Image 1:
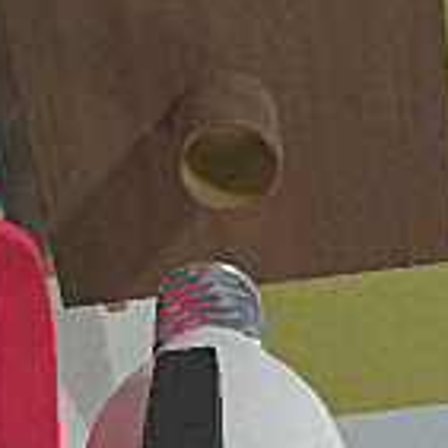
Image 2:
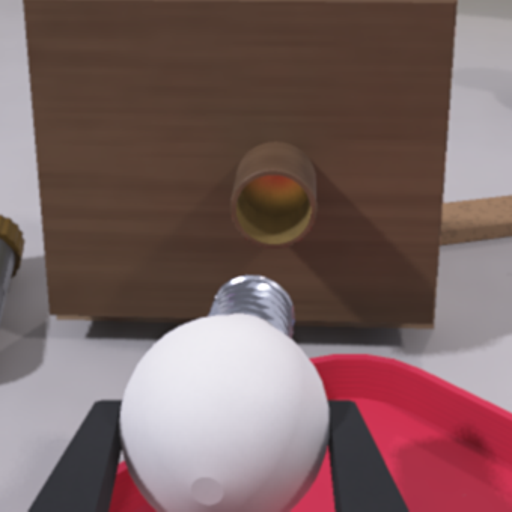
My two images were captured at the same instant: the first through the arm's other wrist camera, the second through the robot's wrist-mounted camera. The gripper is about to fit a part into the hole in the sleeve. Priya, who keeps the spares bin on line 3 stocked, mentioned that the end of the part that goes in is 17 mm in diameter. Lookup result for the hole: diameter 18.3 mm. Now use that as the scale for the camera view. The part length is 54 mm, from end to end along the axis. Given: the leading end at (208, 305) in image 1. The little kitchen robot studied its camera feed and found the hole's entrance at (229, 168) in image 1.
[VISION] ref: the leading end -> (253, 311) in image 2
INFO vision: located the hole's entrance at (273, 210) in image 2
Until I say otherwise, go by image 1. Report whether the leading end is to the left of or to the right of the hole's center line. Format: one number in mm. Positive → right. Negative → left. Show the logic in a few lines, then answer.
Leading end at (208, 305), hole at (229, 168)
Gap along the axis ≈ 42.1 mm
Pushed straight in, it lands at (206, 159)
Its miss has a component of 22.4 px left
Scale that way ≈ 5.15 px/mm
Offset = 22.4 / 5.15 = 4.3 mm
Answer: -4.3

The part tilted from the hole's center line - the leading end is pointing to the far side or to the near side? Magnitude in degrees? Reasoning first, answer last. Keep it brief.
If it were straight, the part would be seen about 39° from end-on
It's seen about 35° from end-on
Its rear end leans 39 - 35 = 4° to the near side, so its leading end points to the far side
Answer: 4 degrees to the far side

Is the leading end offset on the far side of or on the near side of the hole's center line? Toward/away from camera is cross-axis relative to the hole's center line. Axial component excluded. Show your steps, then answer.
Image 1: leading end at (208, 305), hole at (229, 168)
Image 2: leading end at (253, 311), hole at (273, 210)
Let g be the gap along the axis, d the offset away from image 1's camera, and s the offset to the right in image 1
s ≈ -4.4 mm
In image 1 it looks 20.8 mm out along the axis: 0.54 g + 0.84 d + 0.02 s = 20.8
In image 2 it looks -2.2 mm across the axis (right is positive): 1.0 d + 0.04 s = -2.2
Solving: g = 41.8 mm, d = -2.0 mm
Answer: Near side
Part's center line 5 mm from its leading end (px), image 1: (208, 326)
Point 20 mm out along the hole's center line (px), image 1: (232, 230)
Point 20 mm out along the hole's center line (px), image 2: (270, 245)
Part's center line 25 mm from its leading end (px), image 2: (236, 379)
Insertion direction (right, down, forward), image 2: [0.05, -0.32, 0.95]
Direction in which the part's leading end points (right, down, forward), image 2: [0.12, -0.30, 0.95]
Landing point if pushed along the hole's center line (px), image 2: (263, 225)
